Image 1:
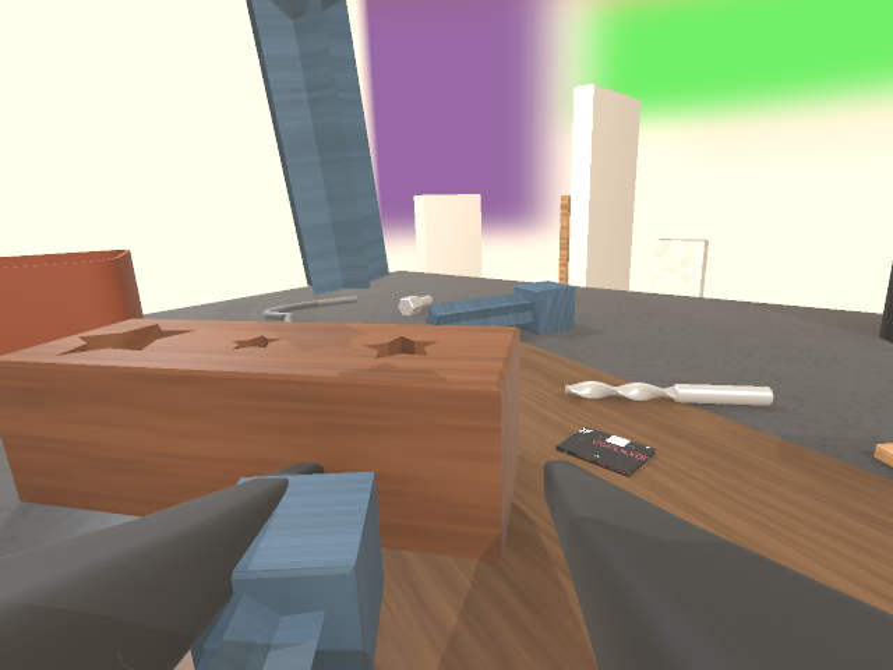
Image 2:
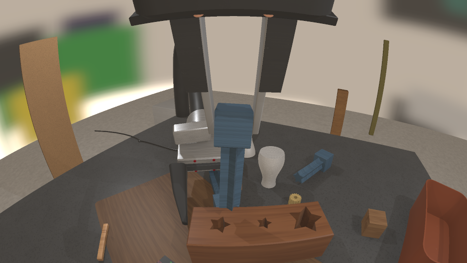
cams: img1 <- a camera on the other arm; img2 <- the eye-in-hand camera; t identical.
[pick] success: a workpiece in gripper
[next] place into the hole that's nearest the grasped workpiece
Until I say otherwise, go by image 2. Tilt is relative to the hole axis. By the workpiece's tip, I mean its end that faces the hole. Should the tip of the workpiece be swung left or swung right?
It should be swung right.

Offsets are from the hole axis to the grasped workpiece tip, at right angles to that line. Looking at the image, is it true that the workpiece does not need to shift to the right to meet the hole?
Yes

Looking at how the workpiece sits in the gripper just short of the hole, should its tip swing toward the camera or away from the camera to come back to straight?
Its tip should swing 5.3° away from the camera.

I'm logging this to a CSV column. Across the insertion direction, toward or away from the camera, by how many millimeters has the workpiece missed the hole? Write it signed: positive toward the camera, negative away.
-12.1

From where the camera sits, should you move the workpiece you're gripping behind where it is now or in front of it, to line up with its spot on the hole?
In front

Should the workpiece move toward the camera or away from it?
toward
